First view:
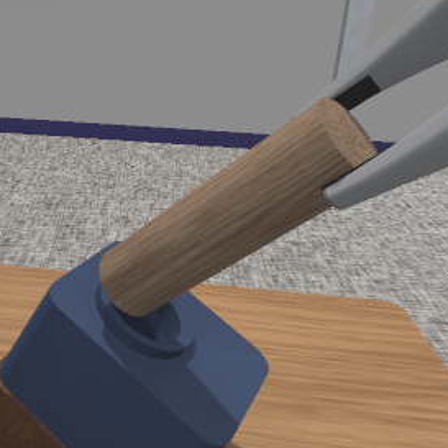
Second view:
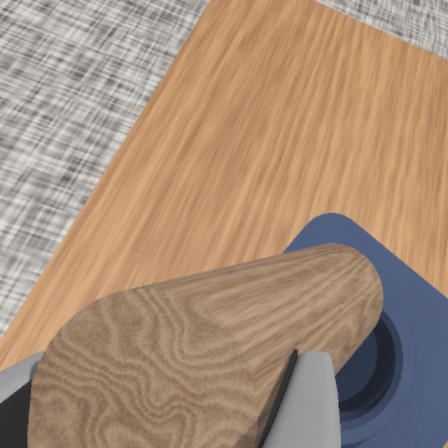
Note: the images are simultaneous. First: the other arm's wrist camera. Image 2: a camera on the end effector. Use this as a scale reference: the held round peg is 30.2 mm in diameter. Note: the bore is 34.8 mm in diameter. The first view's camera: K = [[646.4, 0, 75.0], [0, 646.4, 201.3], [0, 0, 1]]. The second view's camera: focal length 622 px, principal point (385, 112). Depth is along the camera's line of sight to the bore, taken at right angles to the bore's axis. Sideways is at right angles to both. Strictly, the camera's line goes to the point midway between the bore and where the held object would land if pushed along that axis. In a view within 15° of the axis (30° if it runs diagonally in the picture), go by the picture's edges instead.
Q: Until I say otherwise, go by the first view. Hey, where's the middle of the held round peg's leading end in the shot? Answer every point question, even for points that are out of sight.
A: (128, 281)
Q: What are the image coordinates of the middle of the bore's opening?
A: (148, 307)
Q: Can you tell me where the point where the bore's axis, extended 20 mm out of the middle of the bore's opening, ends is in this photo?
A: (172, 275)
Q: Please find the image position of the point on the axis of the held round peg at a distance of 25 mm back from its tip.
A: (169, 255)
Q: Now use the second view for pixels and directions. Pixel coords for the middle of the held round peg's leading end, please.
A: (331, 296)
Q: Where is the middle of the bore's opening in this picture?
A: (339, 359)
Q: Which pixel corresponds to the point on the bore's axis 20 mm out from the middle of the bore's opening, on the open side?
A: (343, 362)
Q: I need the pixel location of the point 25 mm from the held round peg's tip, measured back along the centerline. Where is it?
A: (309, 310)
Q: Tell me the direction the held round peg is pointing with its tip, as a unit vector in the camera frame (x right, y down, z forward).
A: [0.14, 0.15, 0.98]
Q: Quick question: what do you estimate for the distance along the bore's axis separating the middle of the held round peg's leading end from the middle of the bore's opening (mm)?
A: 12.1
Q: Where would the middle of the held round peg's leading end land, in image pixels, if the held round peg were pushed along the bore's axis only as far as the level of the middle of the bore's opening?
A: (329, 298)
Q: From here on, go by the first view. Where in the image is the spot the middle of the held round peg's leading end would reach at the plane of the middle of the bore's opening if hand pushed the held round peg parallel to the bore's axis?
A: (114, 301)
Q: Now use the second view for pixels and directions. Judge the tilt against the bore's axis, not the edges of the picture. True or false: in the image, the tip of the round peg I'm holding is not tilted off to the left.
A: True
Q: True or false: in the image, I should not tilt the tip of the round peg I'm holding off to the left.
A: False
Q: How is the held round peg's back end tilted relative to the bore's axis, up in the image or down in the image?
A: Down
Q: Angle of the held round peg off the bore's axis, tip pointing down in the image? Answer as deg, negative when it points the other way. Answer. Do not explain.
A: -10
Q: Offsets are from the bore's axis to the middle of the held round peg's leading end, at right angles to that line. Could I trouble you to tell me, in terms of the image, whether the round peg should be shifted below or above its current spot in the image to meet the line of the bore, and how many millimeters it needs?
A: Below, 17.5 mm
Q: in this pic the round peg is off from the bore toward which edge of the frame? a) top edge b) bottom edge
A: a
